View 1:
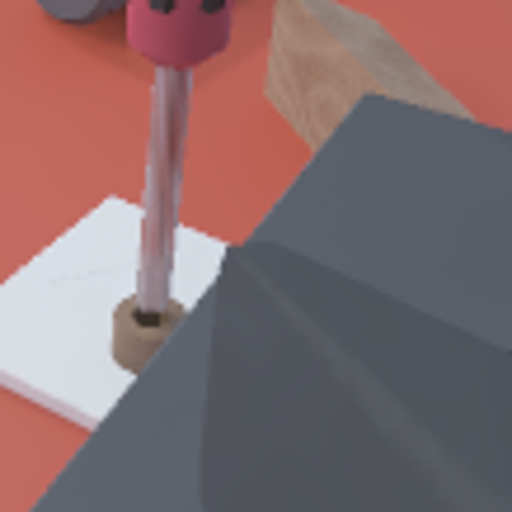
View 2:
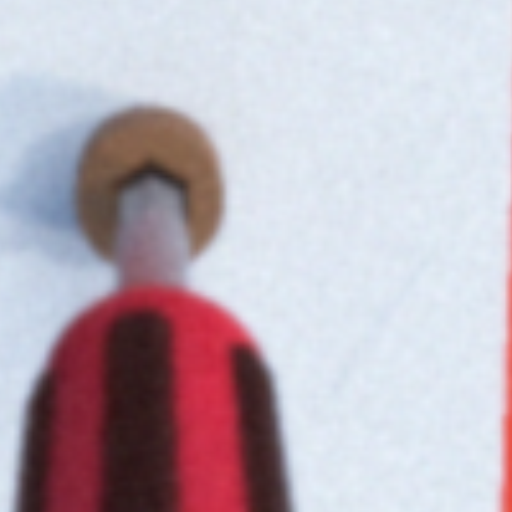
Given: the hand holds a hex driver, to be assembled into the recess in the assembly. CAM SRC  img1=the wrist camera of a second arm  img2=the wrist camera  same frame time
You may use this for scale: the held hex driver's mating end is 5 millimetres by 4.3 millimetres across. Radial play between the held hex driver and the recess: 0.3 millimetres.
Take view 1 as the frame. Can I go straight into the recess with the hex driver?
Yes. It's lined up and straight, so push it straight in.
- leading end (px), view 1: [151, 303]
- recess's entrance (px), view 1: [151, 315]
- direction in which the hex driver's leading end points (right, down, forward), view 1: [0.03, 0.77, 0.64]
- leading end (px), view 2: [151, 210]
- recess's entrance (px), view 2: [150, 201]
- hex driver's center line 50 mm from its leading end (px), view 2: [156, 433]
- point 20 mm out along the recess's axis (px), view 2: [151, 275]
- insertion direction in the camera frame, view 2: [-0.05, -0.44, 0.90]
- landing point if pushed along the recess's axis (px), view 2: [151, 202]
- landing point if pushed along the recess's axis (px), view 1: [150, 315]
